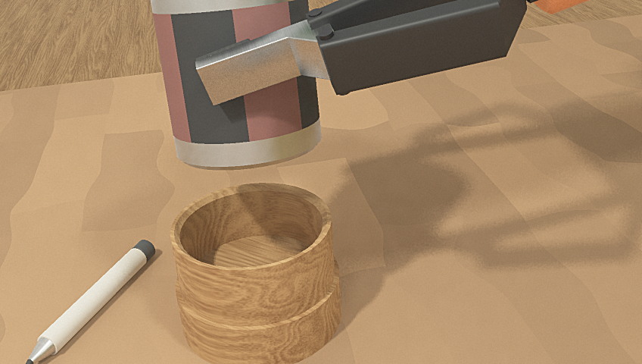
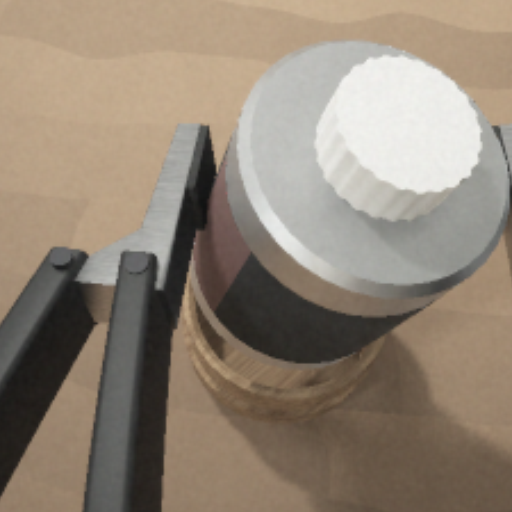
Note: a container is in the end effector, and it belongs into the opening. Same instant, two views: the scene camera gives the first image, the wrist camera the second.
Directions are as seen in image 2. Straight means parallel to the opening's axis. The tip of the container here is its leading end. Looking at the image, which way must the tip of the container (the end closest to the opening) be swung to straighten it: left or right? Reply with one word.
right

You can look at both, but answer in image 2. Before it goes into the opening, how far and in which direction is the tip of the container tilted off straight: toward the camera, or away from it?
2° toward the camera

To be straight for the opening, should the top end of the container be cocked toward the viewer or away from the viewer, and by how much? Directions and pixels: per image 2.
Toward the viewer, 2°

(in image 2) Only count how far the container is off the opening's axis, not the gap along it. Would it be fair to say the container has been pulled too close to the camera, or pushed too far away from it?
pulled

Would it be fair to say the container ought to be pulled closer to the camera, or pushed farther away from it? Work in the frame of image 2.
pushed
